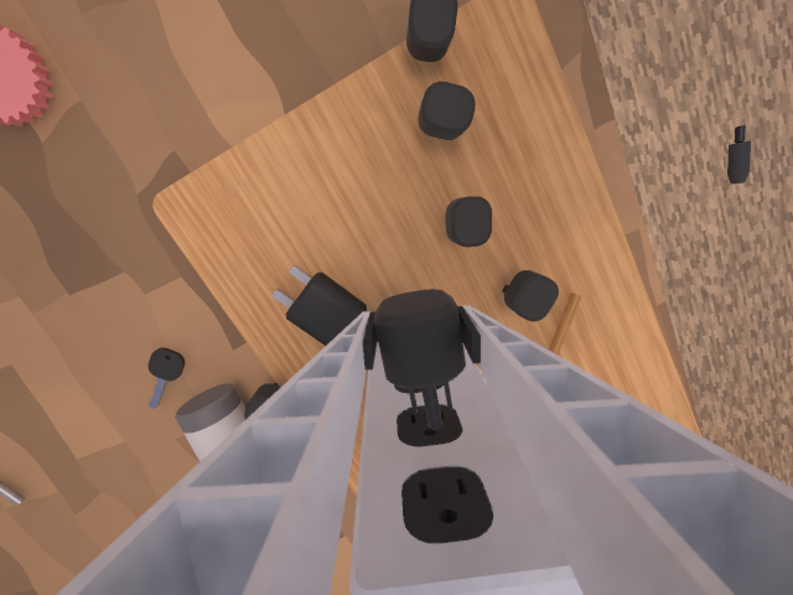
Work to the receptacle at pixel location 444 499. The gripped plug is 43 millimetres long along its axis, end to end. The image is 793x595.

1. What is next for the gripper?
Swing the gripped plug's rear end 4° right, pivoting on its tip. Roll it 2° counterclockwise, as seen from its rear end. Move the gripped plug 1.0 mm right and 16.0 mm toward the camera. Then push it straight in.
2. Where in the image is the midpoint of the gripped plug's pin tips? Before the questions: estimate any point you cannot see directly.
x=433, y=416
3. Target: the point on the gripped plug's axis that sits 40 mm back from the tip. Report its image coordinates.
x=414, y=308
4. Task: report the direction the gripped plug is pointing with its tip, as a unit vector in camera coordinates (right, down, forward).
[0.18, 0.95, 0.24]
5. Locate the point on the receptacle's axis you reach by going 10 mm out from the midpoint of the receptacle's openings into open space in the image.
x=442, y=473
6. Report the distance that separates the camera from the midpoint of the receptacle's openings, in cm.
13.3 cm
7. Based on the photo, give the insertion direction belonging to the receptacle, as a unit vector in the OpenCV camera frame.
[0.11, 0.96, 0.24]
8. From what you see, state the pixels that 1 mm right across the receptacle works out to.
3.1
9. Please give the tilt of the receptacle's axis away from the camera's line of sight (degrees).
46°
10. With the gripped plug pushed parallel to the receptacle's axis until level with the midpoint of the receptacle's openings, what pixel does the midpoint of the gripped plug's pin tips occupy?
x=438, y=465
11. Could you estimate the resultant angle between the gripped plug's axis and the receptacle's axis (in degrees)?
4°
